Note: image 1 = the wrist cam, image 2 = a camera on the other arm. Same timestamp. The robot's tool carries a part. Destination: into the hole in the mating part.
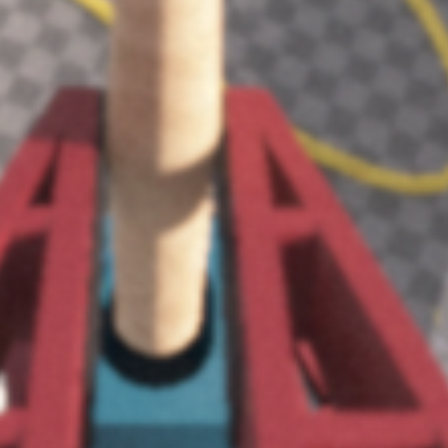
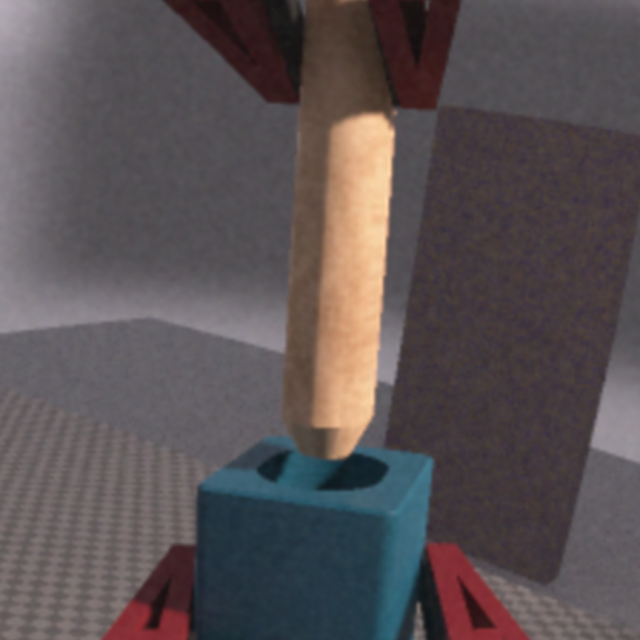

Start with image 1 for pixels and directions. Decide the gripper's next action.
It's lined up and straight, so push it straight in.

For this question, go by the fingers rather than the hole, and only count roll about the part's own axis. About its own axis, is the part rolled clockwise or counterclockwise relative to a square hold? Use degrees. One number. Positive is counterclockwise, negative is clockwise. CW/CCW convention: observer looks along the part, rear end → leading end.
0
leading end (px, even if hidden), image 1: (156, 309)
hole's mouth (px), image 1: (156, 315)
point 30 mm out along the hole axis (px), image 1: (159, 204)
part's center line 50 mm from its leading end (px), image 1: (162, 87)
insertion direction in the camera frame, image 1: [0.01, 0.49, 0.87]
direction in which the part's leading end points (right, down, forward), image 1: [0.01, 0.49, 0.87]
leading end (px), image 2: (325, 450)
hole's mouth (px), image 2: (324, 468)
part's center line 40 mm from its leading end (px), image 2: (349, 87)
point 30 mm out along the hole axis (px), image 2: (342, 198)
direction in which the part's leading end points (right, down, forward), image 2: [-0.06, 0.93, 0.36]
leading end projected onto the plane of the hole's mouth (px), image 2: (324, 468)
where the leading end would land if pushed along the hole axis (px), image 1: (156, 315)
